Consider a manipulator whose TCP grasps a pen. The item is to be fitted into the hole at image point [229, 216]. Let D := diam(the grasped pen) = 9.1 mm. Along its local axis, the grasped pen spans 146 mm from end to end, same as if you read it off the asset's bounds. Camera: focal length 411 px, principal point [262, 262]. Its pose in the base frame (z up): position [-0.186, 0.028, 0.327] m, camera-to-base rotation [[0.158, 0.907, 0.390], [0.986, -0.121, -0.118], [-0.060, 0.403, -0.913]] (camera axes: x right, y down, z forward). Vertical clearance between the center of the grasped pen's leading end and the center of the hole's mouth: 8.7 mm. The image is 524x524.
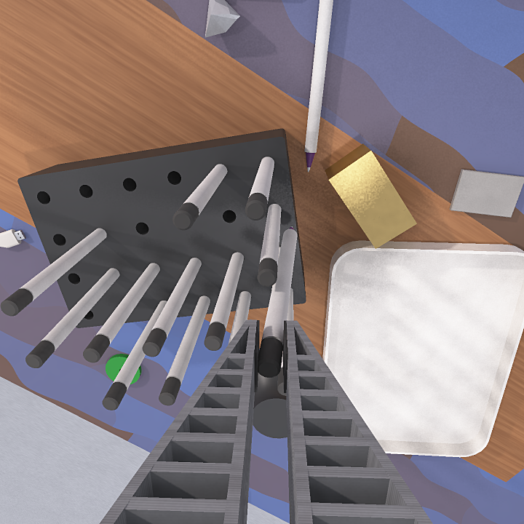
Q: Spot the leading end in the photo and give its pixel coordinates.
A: [291, 226]

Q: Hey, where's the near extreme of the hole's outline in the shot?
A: [230, 210]

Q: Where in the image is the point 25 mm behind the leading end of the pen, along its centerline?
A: [289, 241]

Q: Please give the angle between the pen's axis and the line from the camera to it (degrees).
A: 21°

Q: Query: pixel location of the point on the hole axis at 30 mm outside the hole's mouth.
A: [223, 230]

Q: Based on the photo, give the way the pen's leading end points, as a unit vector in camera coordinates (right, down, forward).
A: [0.12, -0.43, 0.89]

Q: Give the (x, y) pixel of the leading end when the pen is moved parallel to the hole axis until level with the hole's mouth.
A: [291, 222]

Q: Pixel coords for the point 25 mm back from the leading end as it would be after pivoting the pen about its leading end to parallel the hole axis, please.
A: [291, 239]

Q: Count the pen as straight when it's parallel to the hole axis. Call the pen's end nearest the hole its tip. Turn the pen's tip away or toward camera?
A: away

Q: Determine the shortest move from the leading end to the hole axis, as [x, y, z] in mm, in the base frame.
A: [-10.7, -42.7, 0.0]

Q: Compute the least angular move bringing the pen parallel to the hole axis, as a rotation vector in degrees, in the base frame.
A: [-4, -2, 0]

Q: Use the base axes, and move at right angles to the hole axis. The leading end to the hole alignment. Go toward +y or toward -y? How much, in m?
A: -y, 0.043 m
